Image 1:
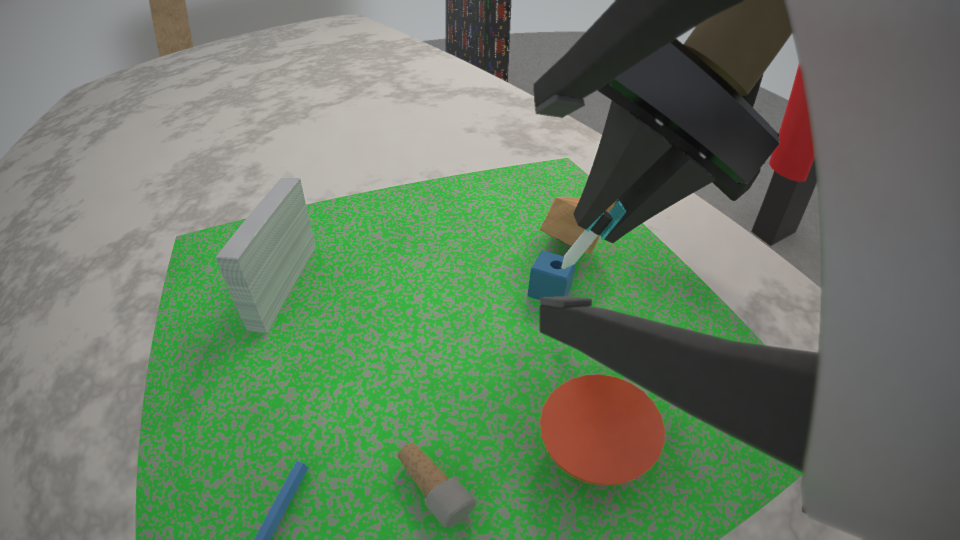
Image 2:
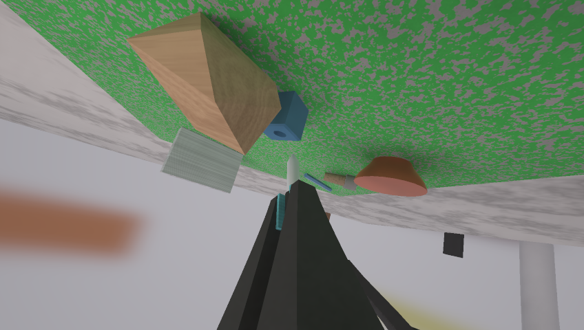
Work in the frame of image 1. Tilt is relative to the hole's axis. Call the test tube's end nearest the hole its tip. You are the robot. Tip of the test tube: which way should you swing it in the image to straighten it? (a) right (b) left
a

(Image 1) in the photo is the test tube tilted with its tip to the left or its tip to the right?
left

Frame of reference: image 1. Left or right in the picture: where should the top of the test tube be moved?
Left

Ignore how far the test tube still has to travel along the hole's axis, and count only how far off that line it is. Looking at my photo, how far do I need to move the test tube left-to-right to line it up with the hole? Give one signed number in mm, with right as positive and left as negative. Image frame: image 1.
-4 mm

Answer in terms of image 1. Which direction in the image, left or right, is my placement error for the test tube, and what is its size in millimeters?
Right, 4 mm

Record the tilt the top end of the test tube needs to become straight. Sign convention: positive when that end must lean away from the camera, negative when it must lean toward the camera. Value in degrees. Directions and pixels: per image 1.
-11°

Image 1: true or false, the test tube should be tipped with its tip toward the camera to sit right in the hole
false

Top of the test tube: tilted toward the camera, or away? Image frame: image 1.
Away

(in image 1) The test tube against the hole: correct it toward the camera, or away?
away

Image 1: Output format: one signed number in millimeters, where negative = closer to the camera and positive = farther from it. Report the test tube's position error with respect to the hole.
-14
